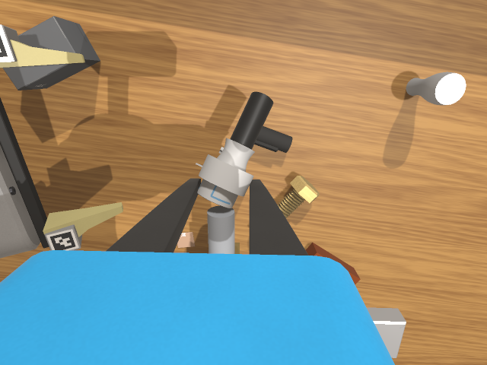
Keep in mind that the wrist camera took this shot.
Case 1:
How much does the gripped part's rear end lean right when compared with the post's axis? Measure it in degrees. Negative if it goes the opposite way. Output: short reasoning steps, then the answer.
Leading end at (214, 200)
50 mm back along its center line: (246, 132)
If it were straight, that would be at (212, 124)
The difference has a component of 34.9 px right
At about 1.58 px/mm, that's 34.9 / 1.58 = 22.1 mm
Its rear end leans asin(22.1 / 50) = 26° that way, so its leading end points left
So: 26
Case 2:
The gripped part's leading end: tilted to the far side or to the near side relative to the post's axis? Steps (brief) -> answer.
If it were straight, the gripped part would be seen about 66° from end-on
It's seen about 82° from end-on
Its rear end leans 82 - 66 = 16° to the far side, so its leading end points to the near side
So: Near side
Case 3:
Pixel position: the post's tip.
(220, 211)
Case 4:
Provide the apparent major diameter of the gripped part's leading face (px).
39 px
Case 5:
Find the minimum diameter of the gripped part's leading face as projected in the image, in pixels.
5 px
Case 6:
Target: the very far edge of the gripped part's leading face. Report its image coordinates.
(212, 196)
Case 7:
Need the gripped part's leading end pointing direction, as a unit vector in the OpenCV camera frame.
[-0.43, 0.90, 0.04]
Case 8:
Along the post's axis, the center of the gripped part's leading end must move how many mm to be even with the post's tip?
6.4 mm
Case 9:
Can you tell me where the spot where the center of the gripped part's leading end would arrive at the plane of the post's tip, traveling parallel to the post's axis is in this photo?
(214, 208)
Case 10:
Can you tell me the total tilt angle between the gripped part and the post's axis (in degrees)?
30°
